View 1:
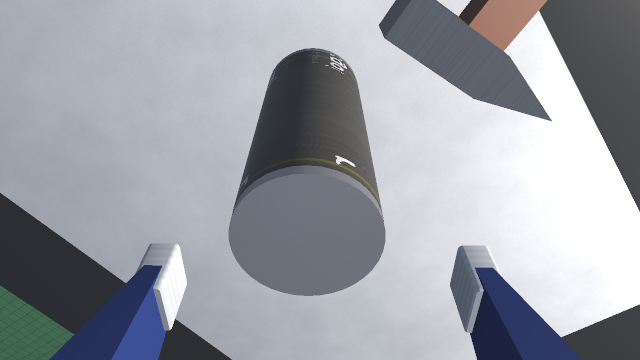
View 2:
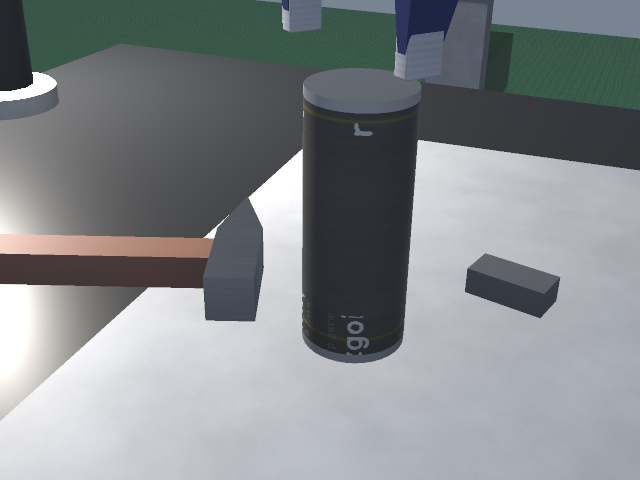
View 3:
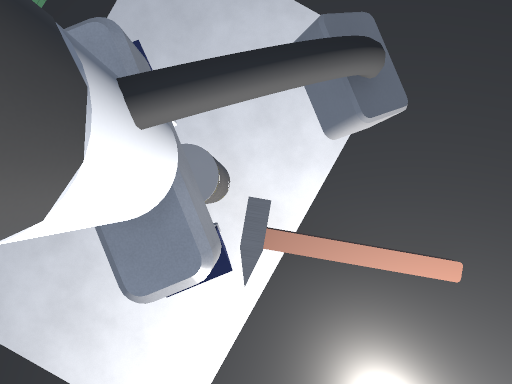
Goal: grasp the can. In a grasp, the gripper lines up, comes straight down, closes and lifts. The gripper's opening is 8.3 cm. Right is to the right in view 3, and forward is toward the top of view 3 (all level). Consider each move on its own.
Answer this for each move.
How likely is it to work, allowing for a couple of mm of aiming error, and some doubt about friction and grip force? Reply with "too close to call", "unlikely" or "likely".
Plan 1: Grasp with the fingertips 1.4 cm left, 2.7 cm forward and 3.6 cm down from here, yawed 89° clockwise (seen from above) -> too close to call
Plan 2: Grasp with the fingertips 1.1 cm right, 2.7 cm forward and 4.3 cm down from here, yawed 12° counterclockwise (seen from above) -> unlikely
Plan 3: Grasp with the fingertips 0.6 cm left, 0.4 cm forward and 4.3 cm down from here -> likely
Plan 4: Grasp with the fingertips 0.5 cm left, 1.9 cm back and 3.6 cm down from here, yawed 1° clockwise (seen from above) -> unlikely
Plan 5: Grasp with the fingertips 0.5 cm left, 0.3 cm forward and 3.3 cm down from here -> likely
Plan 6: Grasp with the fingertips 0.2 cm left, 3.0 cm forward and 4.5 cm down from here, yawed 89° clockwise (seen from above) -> unlikely
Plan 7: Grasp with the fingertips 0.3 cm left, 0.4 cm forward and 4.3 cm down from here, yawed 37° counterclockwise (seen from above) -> likely
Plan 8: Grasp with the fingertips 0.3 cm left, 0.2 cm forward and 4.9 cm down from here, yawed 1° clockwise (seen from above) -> likely
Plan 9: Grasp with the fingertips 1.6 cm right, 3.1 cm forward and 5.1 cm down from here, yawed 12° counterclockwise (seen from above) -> unlikely
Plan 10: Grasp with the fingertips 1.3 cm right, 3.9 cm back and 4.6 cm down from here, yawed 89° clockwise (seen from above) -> unlikely
